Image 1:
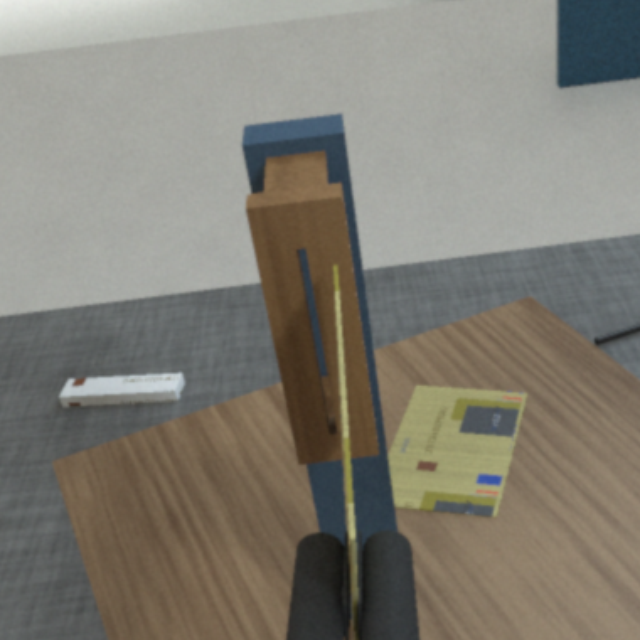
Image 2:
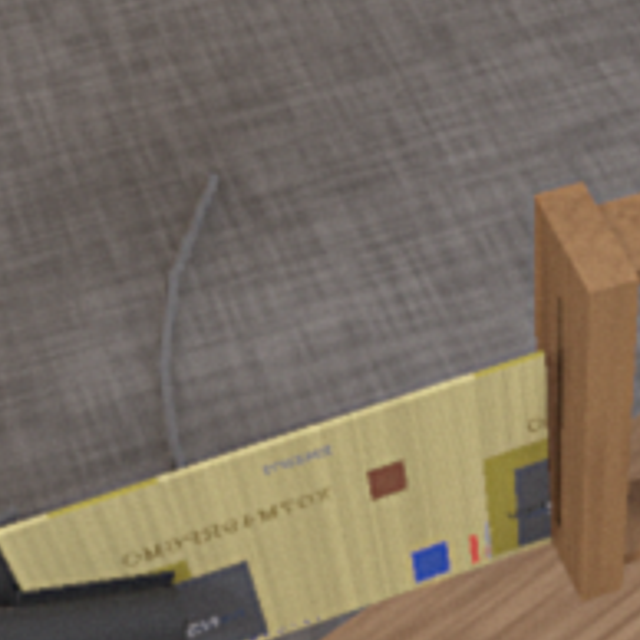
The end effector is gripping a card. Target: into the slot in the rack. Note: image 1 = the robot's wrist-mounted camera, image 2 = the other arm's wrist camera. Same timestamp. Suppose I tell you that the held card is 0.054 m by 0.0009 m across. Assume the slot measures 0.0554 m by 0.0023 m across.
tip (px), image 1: (339, 358)
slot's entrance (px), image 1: (318, 347)
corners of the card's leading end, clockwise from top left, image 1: (333, 269), (337, 269), (344, 435), (341, 436)
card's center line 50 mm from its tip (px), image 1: (348, 500)
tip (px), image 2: (547, 453)
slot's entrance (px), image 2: (559, 418)
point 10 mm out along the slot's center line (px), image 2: (502, 435)
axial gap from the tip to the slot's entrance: 4.0 mm
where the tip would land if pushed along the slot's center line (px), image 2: (570, 446)
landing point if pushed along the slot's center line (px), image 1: (339, 350)
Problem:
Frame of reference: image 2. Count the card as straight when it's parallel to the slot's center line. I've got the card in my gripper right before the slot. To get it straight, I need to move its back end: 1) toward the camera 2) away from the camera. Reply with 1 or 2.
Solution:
1
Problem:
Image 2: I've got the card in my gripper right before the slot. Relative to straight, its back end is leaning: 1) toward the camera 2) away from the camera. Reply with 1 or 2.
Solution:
2
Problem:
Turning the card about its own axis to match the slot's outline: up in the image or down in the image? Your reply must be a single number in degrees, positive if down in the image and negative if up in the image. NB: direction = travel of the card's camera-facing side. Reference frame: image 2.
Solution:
-5
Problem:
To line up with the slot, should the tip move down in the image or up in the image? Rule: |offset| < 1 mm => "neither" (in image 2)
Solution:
up
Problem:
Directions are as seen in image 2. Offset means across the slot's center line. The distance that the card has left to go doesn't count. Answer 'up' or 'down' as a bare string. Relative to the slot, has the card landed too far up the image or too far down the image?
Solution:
down
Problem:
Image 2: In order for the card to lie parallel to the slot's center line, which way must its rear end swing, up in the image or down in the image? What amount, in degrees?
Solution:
up, 2°
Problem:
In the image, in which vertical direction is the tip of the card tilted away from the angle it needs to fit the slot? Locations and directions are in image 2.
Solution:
Up
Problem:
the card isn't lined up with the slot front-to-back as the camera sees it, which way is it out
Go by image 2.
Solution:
forward, toward the camera
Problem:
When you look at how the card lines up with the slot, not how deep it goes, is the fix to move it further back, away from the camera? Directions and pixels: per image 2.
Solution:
Yes
